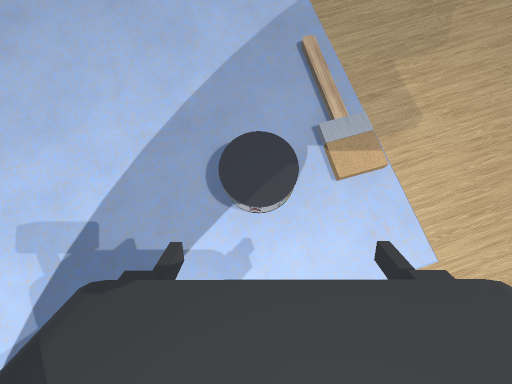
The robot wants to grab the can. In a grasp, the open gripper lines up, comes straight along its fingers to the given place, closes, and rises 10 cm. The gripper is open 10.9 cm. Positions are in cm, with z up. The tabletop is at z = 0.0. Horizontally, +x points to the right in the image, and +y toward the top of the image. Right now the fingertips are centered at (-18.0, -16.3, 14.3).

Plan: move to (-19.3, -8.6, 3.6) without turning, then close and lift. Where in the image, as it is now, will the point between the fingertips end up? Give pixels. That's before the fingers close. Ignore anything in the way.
(258, 180)

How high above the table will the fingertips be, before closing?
3.6 cm

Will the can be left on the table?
Yes.

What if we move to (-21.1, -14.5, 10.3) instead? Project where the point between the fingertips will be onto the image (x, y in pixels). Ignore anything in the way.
(232, 228)

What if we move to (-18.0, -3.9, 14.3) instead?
(274, 68)

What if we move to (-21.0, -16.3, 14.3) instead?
(226, 251)

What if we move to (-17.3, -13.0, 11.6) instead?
(286, 203)
